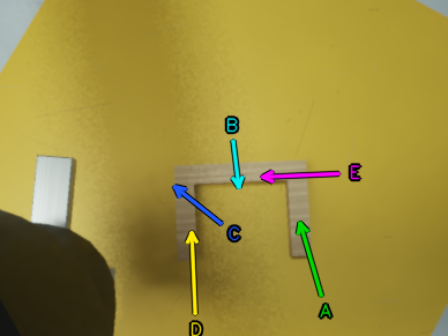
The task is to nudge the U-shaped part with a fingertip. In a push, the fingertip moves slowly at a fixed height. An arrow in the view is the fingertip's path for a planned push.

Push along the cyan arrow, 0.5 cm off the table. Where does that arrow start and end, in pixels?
From [233, 140] to [238, 186]

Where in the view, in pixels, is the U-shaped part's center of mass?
[241, 198]

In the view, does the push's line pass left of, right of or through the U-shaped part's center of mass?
Through it

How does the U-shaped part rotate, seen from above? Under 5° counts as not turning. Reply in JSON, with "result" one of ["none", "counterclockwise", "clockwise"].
{"result": "none"}
